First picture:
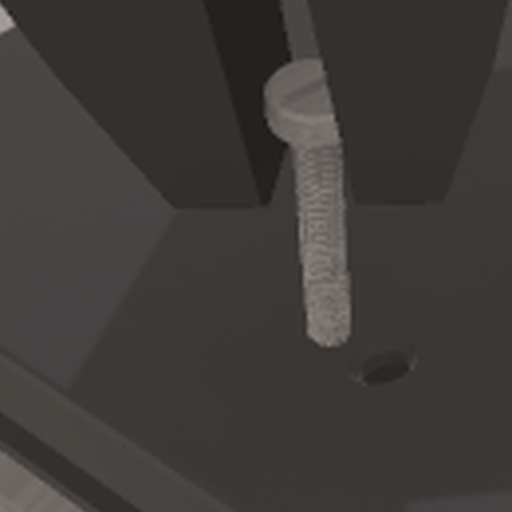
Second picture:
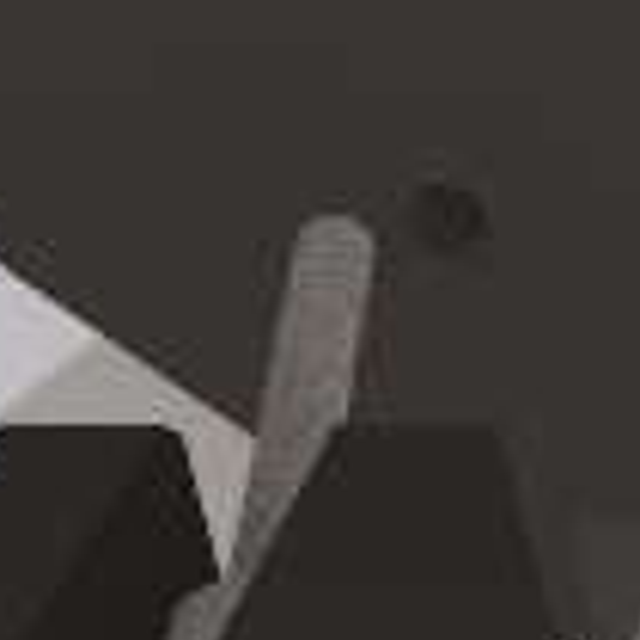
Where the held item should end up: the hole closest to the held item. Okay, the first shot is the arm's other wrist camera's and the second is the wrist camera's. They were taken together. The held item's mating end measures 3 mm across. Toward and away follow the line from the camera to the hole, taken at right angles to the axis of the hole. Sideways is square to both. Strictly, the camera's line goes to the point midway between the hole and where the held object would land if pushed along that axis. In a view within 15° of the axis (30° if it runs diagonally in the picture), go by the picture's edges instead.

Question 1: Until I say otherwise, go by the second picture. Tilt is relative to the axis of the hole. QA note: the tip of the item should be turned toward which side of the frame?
Right
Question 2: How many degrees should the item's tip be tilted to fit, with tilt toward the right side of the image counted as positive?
16°
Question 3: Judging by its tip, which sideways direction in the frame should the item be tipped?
Right
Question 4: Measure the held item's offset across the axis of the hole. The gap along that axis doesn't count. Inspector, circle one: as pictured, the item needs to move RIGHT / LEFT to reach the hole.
Right
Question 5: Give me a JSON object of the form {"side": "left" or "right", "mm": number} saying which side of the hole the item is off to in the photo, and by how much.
{"side": "left", "mm": 3.0}
